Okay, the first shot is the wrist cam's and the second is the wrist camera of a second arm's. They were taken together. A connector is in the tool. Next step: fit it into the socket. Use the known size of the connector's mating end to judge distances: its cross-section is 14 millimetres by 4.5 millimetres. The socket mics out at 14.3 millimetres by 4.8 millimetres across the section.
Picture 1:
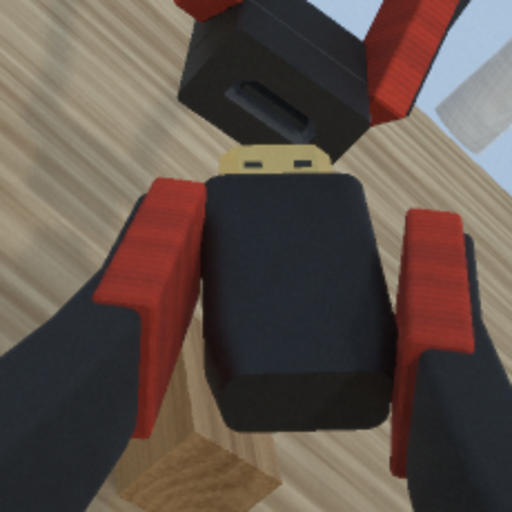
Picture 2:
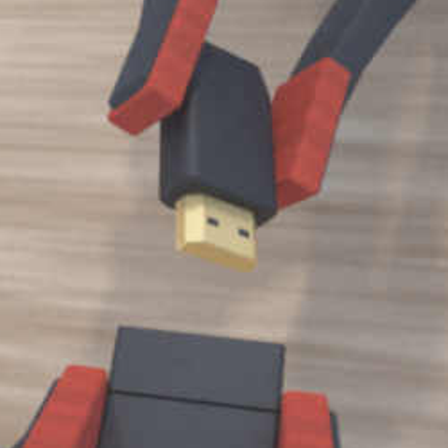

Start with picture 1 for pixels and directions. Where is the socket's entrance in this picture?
(273, 111)

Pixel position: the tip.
(274, 158)

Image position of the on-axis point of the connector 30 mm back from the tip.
(298, 332)

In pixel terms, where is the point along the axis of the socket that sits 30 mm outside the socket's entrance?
(262, 246)

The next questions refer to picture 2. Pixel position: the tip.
(220, 257)

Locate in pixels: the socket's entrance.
(200, 356)

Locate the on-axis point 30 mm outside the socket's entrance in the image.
(221, 194)

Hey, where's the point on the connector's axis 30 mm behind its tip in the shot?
(216, 105)

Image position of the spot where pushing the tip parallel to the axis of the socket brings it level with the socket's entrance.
(209, 349)

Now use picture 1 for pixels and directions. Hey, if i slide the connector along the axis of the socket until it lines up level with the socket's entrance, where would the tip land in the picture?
(279, 93)

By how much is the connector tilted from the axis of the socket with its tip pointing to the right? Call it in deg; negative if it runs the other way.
-7

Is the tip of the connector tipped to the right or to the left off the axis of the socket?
Left

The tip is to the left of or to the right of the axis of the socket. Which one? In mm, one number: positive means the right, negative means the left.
+0.5

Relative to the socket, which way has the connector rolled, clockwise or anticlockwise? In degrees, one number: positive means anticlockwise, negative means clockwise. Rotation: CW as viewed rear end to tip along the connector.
+36

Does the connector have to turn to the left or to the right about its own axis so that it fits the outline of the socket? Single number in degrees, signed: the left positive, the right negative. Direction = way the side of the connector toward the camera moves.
-36

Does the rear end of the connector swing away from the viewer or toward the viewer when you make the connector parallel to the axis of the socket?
Toward

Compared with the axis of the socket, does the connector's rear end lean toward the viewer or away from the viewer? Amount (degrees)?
Away, 2°

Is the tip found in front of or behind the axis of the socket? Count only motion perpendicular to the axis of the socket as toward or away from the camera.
In front

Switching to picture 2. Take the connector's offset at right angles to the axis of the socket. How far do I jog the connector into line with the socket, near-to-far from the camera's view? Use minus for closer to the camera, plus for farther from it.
+2.8 mm

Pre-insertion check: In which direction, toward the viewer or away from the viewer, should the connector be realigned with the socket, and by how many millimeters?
Away from the viewer, 2.8 mm

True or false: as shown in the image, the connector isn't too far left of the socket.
True

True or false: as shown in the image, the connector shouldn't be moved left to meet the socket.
False

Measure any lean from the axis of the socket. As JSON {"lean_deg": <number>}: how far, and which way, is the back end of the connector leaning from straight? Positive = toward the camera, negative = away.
{"lean_deg": 2}

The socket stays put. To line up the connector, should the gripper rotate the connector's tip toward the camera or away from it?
Rotate the tip 2° toward the camera.
